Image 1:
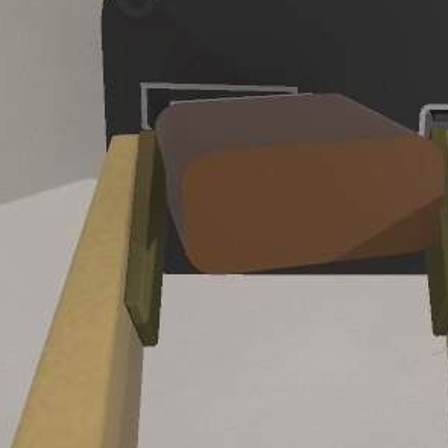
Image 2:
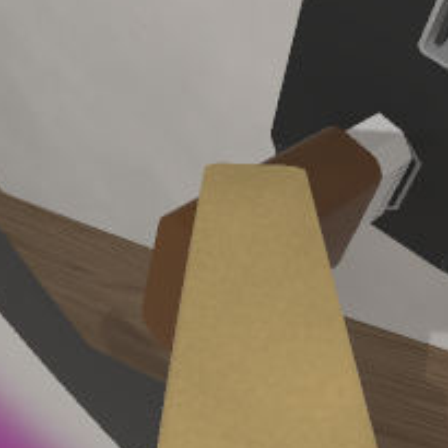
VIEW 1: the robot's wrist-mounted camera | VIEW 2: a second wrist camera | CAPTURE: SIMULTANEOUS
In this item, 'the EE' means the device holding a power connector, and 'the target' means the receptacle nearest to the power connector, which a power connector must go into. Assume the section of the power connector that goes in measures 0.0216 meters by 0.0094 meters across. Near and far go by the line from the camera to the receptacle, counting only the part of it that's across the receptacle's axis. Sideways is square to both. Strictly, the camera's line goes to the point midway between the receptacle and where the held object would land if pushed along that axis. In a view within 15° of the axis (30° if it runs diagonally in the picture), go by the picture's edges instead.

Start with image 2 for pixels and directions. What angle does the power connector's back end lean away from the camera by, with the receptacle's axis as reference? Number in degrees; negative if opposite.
-10.6

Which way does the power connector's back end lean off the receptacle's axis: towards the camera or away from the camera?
towards

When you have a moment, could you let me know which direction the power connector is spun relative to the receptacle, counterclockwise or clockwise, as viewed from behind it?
Counterclockwise

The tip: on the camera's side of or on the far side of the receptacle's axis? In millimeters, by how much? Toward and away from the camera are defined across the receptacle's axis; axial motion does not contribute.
camera's side, 4 mm
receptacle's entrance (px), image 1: x=220, y=120
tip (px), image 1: x=243, y=127
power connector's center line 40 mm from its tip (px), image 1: x=301, y=186
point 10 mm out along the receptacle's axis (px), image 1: x=215, y=144
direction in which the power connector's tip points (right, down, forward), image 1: [-0.32, -0.14, 0.94]
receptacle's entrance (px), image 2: x=382, y=171
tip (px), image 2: x=378, y=170
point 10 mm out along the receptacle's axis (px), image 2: x=356, y=206
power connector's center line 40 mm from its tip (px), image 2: x=219, y=272
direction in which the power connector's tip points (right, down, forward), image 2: [0.64, -0.40, 0.65]
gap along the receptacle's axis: 3 mm
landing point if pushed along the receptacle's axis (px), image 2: x=387, y=159
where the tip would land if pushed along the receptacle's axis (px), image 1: x=244, y=119
